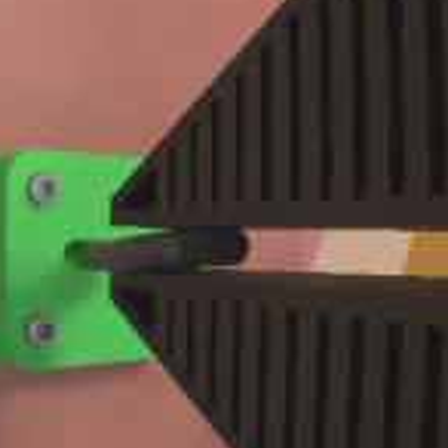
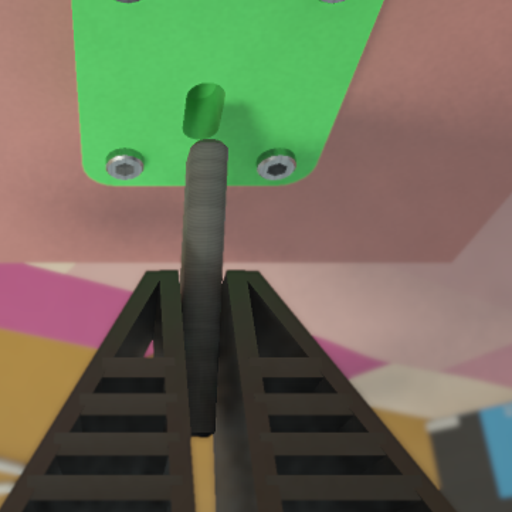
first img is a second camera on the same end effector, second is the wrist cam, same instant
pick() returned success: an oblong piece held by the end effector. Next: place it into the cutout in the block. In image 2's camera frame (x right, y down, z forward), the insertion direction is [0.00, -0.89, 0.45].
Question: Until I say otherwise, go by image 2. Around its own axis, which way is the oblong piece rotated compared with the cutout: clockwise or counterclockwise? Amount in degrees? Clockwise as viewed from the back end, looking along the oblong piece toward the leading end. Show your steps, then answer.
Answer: Across its leading end, its midline runs from [193, 150] to [220, 151]
Matched to the cutout, that would run from [193, 150] to [220, 151]
So it's rolled about 0°
Answer: 0°

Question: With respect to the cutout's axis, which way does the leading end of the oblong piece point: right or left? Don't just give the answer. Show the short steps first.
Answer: Leading end at [206, 150]
30 mm back along its center line: [193, 415]
If it were straight, that would be at [225, 402]
The difference has a component of 35.0 px left
At about 9.84 px/mm, that's 35.0 / 9.84 = 3.6 mm
Its back end leans asin(3.6 / 30) = 7° that way, so its leading end points right
Answer: right

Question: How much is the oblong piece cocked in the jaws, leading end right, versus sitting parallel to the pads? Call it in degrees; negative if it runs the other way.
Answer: 4

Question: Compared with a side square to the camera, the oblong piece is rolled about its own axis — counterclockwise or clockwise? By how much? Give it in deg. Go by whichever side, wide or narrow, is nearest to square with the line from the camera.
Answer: clockwise, 6°

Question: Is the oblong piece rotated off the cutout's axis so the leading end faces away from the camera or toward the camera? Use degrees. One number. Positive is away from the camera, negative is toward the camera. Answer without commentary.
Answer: -20

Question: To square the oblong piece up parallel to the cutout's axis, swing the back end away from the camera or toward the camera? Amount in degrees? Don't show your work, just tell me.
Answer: toward, 20°
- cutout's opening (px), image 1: [89, 255]
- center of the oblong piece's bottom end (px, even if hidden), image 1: [115, 257]
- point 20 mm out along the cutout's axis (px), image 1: [186, 259]
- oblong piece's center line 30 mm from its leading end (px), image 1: [205, 247]
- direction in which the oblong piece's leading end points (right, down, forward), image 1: [-0.35, 0.04, 0.94]
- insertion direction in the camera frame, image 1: [-0.66, -0.02, 0.75]
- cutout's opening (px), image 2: [203, 112]
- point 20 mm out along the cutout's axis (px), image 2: [213, 259]
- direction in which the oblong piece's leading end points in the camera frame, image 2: [0.06, -0.99, 0.10]
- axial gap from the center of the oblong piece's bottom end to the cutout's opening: 5.8 mm
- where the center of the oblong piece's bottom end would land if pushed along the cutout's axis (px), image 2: [203, 112]
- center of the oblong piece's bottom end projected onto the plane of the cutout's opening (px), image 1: [90, 256]

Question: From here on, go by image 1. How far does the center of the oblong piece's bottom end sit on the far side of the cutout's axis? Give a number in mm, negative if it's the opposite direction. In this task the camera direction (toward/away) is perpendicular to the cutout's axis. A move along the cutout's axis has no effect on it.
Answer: 0.1

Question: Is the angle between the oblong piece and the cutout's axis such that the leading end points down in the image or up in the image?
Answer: down

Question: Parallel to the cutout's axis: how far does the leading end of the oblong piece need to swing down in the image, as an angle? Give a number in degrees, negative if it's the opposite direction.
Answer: -3
